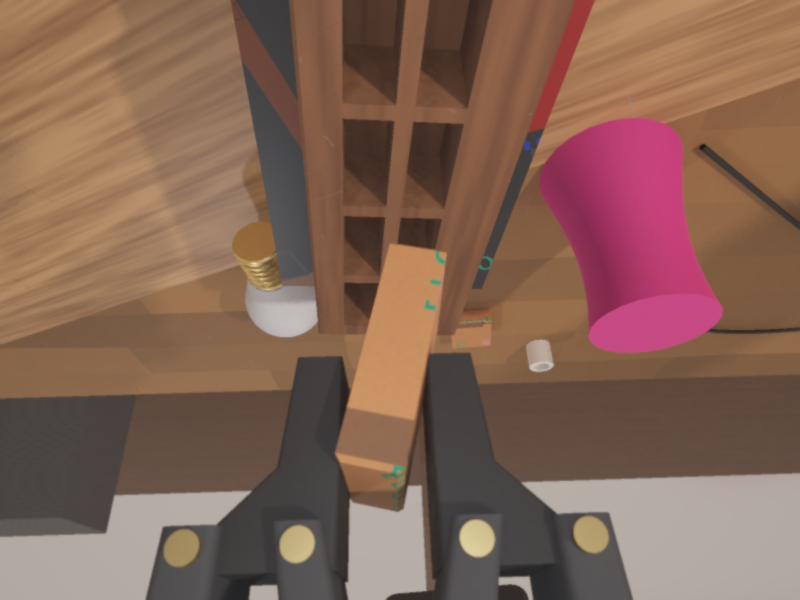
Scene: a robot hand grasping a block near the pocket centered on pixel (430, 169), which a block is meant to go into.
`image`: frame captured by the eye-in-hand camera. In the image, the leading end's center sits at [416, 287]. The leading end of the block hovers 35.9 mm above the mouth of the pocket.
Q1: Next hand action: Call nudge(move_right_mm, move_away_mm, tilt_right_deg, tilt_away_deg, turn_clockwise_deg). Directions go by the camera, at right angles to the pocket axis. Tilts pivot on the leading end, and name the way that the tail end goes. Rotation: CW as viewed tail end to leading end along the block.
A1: nudge(4.5, 6.0, 13, 2, 5)

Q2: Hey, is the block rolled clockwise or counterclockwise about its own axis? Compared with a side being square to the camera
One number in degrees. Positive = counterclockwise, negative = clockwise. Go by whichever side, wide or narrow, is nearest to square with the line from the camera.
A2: 5

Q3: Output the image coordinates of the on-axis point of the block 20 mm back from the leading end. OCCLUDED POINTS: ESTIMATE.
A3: [396, 380]

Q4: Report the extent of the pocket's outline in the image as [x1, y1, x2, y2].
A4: [401, 121, 464, 209]

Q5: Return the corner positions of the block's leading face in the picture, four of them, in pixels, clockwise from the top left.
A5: [395, 243], [442, 250], [434, 322], [396, 316]

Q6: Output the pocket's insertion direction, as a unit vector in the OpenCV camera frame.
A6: [-0.03, -0.86, 0.51]

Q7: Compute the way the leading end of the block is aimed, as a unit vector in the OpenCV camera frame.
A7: [0.20, -0.83, 0.52]

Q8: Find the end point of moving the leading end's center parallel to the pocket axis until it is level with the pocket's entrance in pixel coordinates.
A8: [409, 152]

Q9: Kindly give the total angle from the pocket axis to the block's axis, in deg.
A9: 13
